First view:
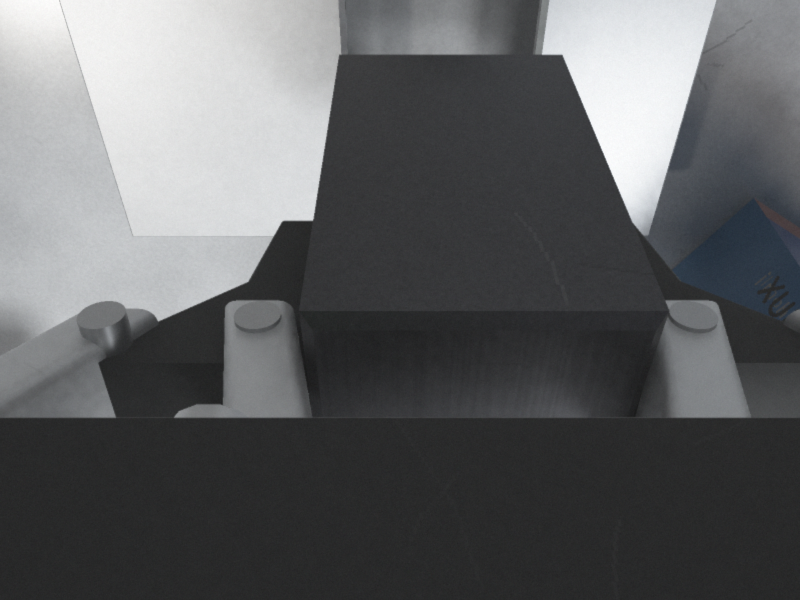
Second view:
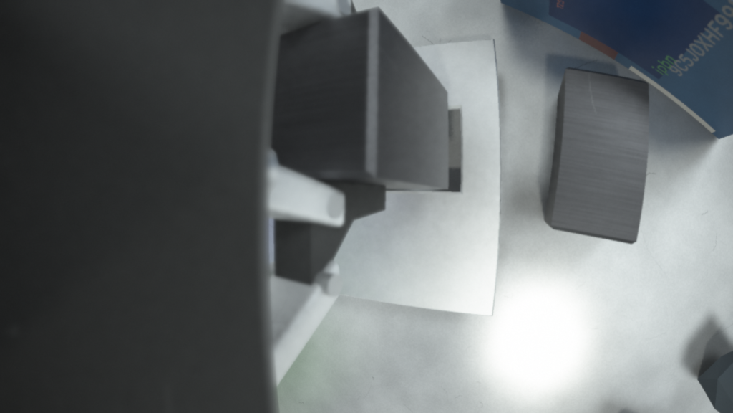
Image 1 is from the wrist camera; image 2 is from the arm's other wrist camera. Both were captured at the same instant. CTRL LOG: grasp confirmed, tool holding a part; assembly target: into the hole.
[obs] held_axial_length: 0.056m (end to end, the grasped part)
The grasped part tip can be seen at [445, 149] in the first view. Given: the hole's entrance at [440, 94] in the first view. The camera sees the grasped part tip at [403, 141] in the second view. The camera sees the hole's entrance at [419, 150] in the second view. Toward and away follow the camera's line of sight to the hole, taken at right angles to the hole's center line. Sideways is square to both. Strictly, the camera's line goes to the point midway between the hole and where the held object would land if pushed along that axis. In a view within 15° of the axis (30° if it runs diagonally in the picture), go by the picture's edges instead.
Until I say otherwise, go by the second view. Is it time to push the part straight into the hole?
Yes. It's lined up and straight, so guide it straight in.
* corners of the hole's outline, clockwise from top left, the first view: [344, 1], [543, 0], [520, 172], [353, 173]
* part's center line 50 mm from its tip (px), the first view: [468, 387]
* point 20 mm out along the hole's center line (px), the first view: [445, 151]
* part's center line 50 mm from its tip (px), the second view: [317, 103]
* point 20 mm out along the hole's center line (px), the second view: [402, 141]
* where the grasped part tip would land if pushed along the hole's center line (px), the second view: [420, 149]
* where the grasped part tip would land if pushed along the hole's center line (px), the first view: [440, 95]
